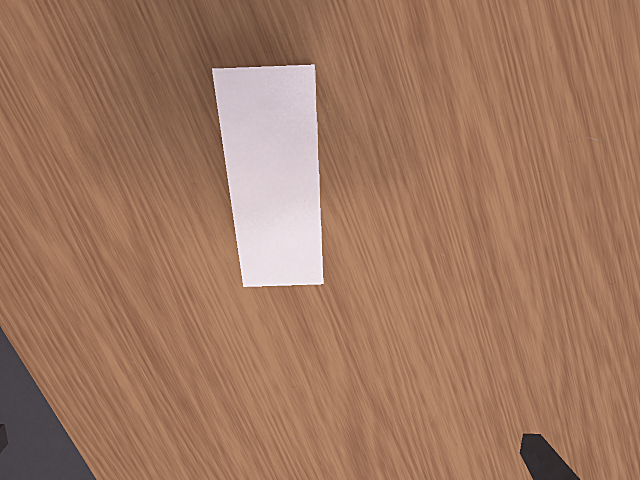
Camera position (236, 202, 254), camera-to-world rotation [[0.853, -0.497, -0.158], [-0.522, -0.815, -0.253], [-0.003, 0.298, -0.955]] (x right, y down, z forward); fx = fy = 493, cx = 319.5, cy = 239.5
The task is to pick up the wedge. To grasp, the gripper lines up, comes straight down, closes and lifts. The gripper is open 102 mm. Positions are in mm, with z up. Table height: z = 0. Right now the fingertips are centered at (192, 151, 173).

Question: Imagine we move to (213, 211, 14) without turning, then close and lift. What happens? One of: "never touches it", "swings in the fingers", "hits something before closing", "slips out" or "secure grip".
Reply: secure grip

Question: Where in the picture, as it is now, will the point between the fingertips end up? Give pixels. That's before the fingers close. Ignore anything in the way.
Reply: (268, 94)

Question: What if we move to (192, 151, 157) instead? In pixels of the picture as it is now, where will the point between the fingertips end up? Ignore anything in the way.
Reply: (271, 391)

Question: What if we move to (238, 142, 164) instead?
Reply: (480, 343)

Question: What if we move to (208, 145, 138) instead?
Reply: (342, 339)

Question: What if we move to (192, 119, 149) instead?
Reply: (341, 462)
